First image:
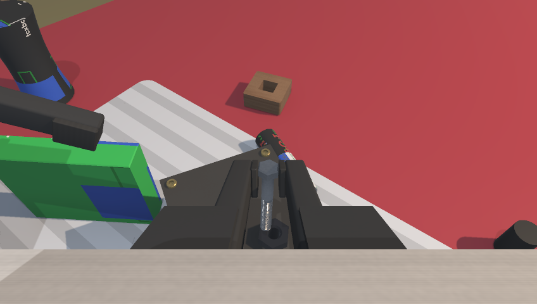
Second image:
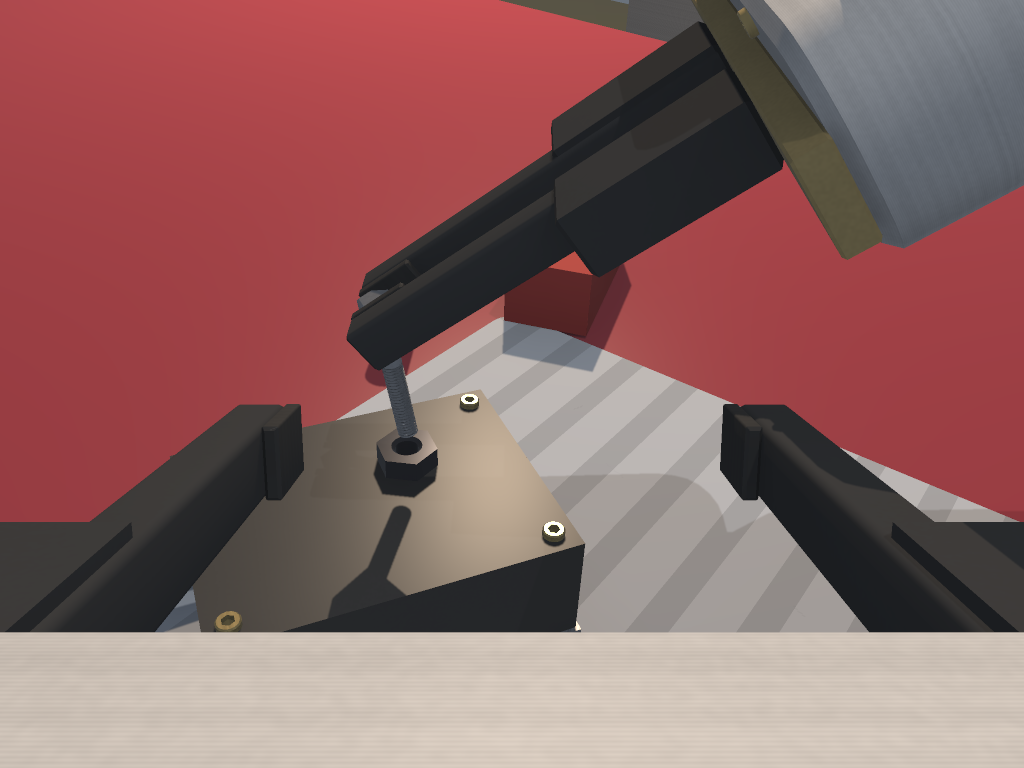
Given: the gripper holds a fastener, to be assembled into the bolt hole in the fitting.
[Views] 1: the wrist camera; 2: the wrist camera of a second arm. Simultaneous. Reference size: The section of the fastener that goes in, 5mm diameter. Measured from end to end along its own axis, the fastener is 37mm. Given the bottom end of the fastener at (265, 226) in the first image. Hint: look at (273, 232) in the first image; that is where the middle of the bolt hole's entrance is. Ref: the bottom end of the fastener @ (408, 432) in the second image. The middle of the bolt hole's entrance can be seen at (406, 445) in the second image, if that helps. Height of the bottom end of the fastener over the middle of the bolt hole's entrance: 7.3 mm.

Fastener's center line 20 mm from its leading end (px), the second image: (391, 363)
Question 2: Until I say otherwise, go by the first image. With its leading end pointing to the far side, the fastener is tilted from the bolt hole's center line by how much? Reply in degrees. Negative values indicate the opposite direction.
-9.4
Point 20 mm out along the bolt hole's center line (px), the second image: (404, 379)
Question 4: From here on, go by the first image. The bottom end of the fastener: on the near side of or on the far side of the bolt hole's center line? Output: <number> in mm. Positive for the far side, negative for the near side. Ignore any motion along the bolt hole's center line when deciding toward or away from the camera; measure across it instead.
-1
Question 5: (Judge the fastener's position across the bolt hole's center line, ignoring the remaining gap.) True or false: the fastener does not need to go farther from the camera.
False
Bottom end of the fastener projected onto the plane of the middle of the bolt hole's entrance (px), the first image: (265, 234)
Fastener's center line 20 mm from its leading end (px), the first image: (267, 196)
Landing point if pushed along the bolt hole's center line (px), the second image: (409, 455)
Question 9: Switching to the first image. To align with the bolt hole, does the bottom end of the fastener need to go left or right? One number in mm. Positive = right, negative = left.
4
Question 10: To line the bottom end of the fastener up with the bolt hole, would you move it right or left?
Right
